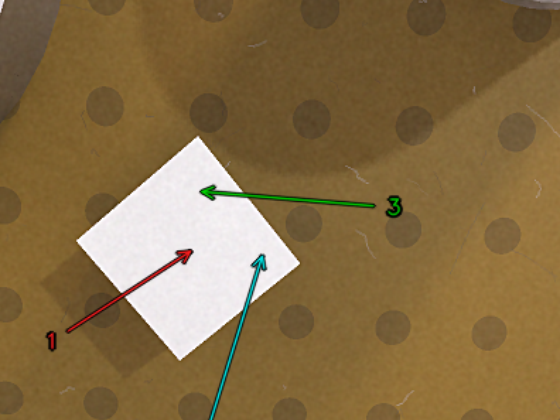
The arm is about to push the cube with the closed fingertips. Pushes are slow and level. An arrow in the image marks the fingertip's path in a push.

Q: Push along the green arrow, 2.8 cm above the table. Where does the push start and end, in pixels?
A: From (373, 205) to (202, 191)

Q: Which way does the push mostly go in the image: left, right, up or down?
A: left

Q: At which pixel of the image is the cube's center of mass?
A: (195, 247)

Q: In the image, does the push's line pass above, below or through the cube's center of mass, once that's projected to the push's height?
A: Above it

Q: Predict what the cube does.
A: It slides, and turns counterclockwise by about 30° (seen from above).
